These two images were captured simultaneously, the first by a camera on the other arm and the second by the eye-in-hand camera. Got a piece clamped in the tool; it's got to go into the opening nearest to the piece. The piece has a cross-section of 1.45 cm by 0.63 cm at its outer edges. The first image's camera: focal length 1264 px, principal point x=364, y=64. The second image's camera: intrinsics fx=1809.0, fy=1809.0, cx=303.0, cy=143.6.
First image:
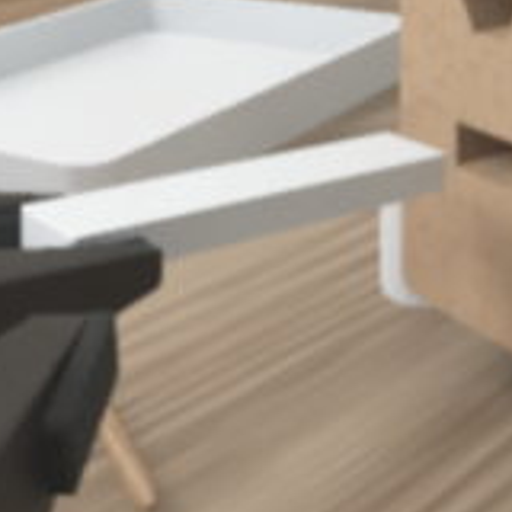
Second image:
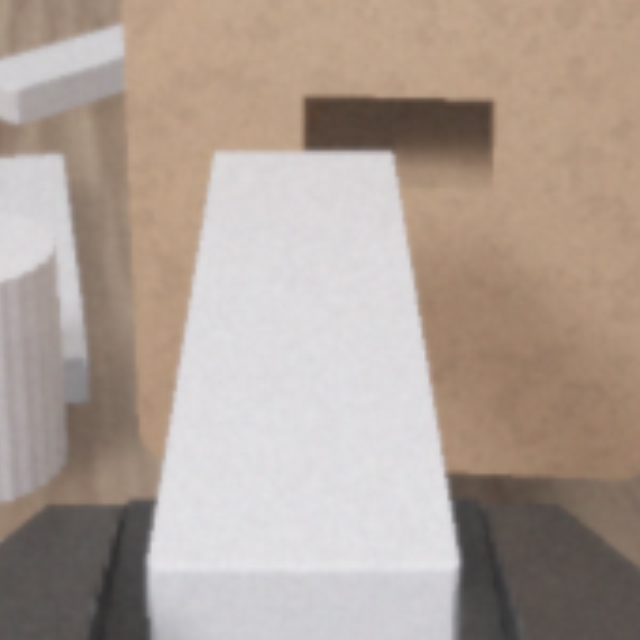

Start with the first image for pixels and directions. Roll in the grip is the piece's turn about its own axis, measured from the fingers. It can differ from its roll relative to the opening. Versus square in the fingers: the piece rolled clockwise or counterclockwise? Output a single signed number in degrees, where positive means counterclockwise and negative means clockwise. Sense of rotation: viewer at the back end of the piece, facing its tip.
0

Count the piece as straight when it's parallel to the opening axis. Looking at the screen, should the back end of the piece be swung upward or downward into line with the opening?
downward

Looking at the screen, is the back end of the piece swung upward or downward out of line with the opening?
upward

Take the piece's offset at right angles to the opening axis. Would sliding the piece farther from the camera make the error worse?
Yes

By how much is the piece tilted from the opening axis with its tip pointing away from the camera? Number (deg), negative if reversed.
6

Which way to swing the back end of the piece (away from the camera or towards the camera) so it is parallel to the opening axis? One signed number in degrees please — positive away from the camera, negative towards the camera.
6

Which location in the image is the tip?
x=416, y=160

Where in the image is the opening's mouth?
x=487, y=156

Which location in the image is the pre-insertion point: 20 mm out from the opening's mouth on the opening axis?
x=390, y=183

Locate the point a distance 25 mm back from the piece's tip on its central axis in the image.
x=297, y=187

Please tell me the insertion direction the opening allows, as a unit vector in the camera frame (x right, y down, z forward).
[0.81, -0.17, 0.56]

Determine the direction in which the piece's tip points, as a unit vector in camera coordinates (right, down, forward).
[0.75, -0.12, 0.65]

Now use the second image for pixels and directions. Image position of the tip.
x=303, y=187

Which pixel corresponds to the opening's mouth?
x=398, y=142

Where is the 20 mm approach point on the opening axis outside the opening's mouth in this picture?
x=387, y=235

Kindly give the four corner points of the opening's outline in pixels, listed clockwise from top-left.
x=302, y=95, x=495, y=100, x=492, y=190, x=303, y=184

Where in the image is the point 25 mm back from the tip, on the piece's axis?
x=303, y=299

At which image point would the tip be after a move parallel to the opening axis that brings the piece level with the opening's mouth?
x=312, y=148

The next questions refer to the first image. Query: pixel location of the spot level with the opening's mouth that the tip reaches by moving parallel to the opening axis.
x=458, y=149

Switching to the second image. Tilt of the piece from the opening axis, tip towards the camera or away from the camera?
Away

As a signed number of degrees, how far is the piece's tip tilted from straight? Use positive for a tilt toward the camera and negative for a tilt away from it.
-5°
